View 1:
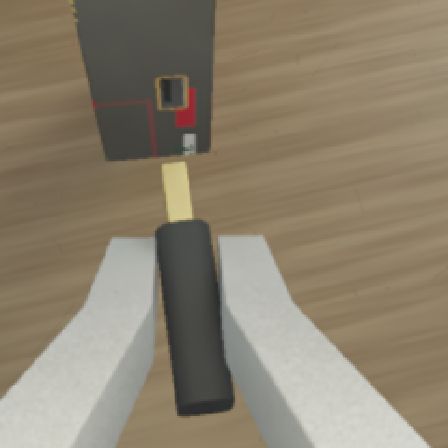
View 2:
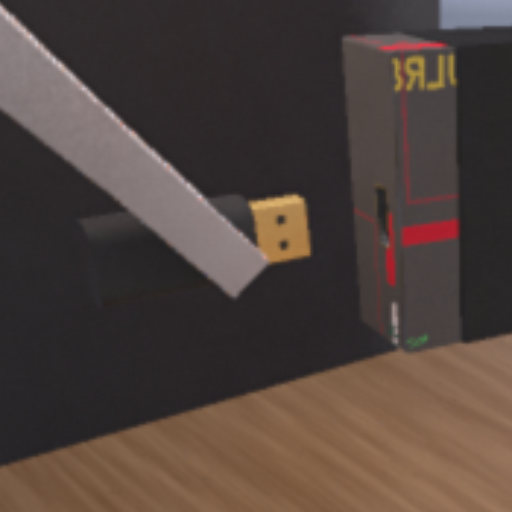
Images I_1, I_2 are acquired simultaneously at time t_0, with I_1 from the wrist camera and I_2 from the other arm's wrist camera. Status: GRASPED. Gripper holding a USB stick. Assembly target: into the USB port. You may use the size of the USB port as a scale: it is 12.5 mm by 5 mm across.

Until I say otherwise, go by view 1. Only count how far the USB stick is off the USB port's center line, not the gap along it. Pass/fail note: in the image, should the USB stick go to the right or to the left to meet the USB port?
To the right
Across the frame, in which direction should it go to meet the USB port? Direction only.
right
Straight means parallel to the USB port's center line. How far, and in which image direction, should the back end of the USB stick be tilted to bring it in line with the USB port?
2° to the left
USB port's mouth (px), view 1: (172, 93)
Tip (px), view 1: (173, 174)
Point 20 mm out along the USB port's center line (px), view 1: (181, 185)
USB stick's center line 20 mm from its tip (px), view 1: (187, 275)
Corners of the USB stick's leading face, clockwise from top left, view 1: (160, 163), (185, 160), (185, 185), (163, 188)
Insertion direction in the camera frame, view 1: [-0.09, -0.91, 0.41]
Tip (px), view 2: (303, 225)
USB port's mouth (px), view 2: (382, 216)
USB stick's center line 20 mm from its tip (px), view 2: (210, 242)
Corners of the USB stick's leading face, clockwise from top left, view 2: (295, 194), (304, 199), (311, 255), (302, 249)
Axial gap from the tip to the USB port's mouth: 17.7 mm
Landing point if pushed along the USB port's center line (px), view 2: (380, 214)
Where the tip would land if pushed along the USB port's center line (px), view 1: (166, 93)
